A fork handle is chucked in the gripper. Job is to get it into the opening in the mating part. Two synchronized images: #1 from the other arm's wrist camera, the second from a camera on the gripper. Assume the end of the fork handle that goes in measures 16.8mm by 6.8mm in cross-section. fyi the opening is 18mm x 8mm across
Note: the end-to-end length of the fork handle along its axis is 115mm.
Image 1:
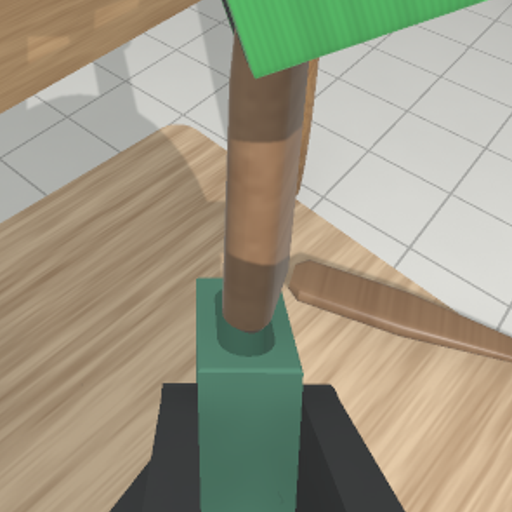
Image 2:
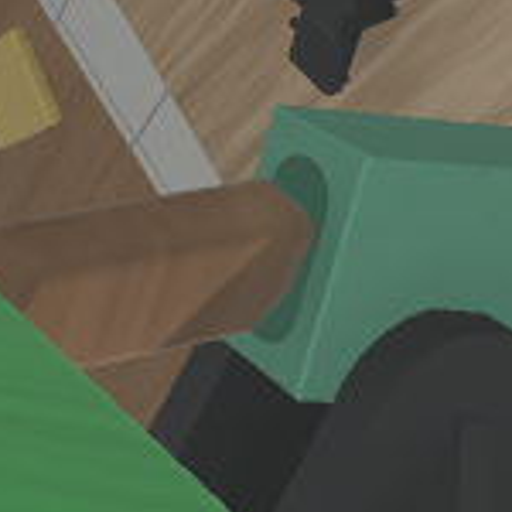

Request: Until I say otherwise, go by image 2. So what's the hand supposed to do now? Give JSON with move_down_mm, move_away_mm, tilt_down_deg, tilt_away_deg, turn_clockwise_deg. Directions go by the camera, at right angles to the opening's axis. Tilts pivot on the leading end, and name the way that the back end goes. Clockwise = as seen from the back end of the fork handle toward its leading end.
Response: {"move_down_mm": 0.0, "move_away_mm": 1.9, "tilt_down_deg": -12, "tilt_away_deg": -5, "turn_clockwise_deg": -20}
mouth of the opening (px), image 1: (243, 317)
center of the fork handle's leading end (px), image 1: (255, 307)
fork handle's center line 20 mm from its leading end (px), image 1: (263, 194)
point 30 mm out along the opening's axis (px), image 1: (248, 117)
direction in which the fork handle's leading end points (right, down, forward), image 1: [0.01, 0.87, 0.50]
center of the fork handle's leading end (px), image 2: (287, 249)
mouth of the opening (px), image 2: (283, 248)
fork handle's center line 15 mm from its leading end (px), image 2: (142, 278)
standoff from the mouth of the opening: 1 mm
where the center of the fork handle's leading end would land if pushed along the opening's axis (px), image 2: (298, 250)
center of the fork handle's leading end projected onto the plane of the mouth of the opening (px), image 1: (255, 315)

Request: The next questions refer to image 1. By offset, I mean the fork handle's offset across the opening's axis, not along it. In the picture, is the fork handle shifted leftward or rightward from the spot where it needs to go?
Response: It's shifted rightward.

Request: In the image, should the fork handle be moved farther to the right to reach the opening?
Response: No
